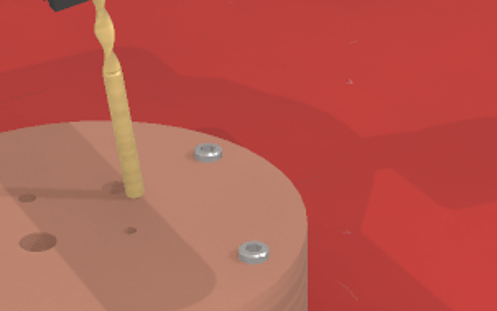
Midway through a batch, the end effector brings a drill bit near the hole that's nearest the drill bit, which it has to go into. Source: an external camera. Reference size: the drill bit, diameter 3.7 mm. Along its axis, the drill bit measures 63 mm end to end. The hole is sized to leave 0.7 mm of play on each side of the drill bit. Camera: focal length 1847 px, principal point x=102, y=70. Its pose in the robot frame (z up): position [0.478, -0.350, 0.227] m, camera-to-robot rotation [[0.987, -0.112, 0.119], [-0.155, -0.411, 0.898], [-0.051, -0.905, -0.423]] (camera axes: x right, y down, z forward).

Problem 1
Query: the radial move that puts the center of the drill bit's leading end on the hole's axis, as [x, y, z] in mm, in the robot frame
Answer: [-3.5, 4.4, 0.0]
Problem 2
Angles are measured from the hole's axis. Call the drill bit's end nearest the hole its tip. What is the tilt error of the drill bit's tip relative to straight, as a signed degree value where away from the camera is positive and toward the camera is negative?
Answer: +3.2°
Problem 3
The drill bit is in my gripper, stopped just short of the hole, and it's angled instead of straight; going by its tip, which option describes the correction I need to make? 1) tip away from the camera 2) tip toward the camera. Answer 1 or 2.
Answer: 2
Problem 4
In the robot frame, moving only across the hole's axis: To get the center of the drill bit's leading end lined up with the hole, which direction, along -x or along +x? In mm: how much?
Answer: 3 mm -x
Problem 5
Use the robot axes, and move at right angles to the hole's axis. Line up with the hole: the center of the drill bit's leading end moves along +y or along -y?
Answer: +y
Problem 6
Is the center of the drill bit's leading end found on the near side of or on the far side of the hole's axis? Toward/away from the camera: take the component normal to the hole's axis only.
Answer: Near side
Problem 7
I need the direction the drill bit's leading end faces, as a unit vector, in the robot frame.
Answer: [0.13, 0.04, -0.99]
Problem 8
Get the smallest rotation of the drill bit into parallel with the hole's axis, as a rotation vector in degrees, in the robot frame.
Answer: [-2, 7, 0]
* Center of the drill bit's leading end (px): x=135, y=194
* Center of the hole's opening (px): x=114, y=187
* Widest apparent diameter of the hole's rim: 26 px
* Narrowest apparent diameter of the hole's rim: 12 px
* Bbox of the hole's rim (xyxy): [101, 181, 127, 193]
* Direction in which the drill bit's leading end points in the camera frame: [0.17, 0.87, 0.47]
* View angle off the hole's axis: 61.4°
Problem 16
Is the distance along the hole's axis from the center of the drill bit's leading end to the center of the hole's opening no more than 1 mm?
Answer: Yes
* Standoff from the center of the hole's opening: 0 mm
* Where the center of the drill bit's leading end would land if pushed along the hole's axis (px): x=135, y=195
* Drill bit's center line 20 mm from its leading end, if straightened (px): x=131, y=103
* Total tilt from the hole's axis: 7.5°
